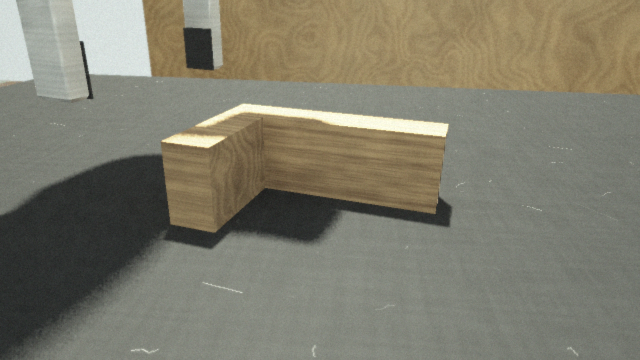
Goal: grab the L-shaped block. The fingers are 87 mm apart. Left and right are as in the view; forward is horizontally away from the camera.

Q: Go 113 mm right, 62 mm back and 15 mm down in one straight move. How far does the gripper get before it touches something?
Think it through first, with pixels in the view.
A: Path of the gripper's tip: (148, 80) to (383, 151)
Height above the table: 37 mm to 22 mm
After 54 mm, a finger hits the L-shaped block at (188, 131).
Answer: About 54 mm
